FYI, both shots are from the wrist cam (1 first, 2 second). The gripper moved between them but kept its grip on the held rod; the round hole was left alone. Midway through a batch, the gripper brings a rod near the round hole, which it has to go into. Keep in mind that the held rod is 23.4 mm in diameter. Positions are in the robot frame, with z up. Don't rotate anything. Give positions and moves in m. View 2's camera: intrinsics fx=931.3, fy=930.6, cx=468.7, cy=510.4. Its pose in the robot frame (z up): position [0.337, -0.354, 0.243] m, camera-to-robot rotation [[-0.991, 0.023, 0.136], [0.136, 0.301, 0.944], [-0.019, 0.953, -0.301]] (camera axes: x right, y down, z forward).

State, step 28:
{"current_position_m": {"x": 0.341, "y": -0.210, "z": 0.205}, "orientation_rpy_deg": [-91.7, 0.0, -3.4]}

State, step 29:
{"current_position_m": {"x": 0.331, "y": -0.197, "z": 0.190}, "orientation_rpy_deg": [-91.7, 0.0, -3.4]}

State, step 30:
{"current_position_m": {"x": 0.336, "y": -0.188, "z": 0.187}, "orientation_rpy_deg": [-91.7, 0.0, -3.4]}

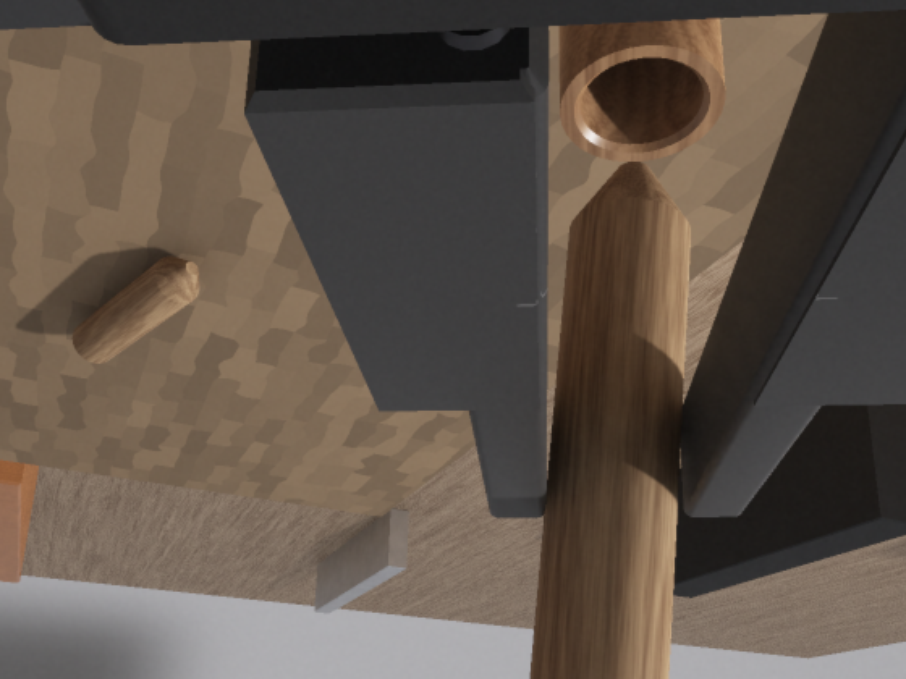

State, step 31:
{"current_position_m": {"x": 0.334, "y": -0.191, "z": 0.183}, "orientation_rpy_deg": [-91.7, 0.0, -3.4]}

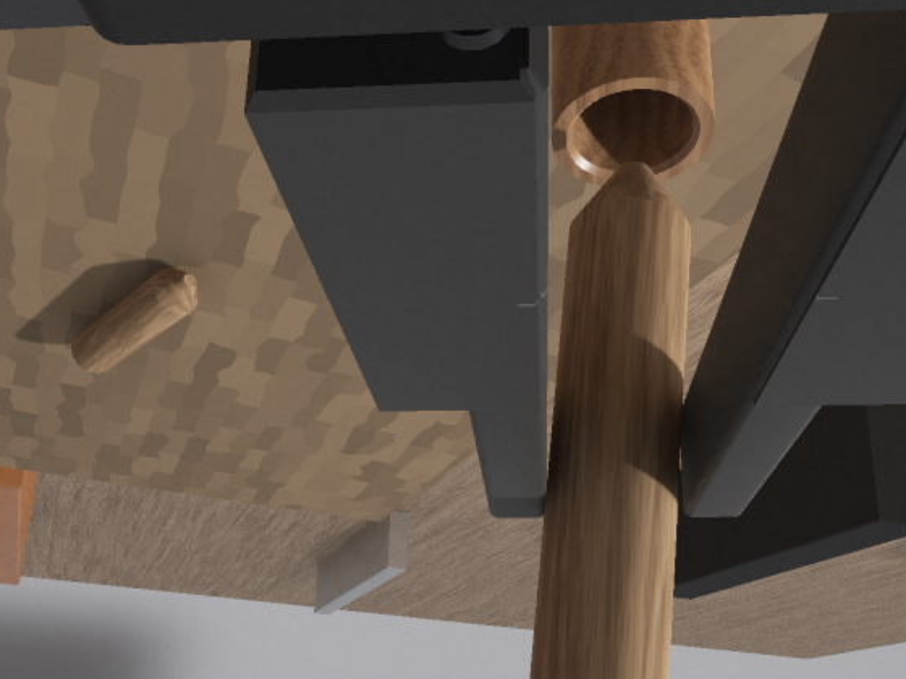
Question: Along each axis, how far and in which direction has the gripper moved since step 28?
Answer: {"x": -0.007, "y": 0.019, "z": -0.022}
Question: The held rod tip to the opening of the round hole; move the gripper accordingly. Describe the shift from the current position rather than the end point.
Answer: {"x": 0.000, "y": 0.000, "z": -0.008}
